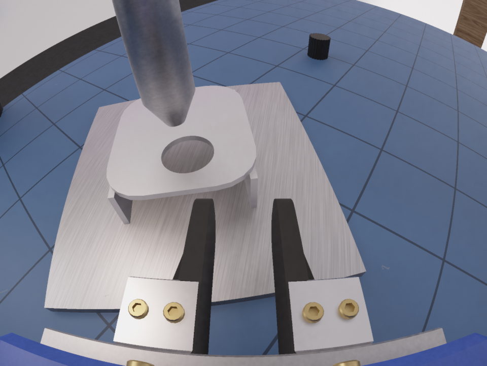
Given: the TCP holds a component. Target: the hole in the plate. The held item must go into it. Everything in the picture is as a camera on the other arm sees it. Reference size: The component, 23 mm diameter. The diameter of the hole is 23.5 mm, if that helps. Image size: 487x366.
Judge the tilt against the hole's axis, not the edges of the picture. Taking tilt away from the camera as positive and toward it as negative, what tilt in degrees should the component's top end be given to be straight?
-2°
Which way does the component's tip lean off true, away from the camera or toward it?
Toward
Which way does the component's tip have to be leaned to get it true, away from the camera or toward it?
Away
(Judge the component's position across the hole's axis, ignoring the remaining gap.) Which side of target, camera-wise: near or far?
Far.
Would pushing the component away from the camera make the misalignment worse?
Yes
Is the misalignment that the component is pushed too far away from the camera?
Yes
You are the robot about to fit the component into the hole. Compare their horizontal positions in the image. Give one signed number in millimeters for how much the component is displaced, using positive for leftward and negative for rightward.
+1.9 mm
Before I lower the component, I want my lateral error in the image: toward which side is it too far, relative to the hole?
The left.
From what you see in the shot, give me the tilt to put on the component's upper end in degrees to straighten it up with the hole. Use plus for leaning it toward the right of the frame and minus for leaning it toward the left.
2°
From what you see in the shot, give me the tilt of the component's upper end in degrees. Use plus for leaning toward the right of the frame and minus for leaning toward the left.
-2°
